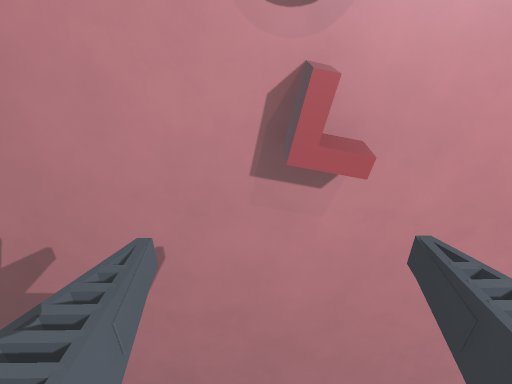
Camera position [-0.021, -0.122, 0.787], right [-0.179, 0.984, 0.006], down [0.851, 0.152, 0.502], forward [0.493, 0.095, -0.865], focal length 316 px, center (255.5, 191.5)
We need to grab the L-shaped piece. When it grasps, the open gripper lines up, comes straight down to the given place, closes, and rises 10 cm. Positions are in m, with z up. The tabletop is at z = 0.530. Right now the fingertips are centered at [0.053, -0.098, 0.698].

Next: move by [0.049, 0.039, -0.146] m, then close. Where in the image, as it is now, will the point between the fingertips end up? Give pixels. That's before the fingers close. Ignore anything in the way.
[300, 187]

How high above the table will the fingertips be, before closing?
0.022 m

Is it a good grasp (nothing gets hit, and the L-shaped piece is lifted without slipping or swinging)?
No.
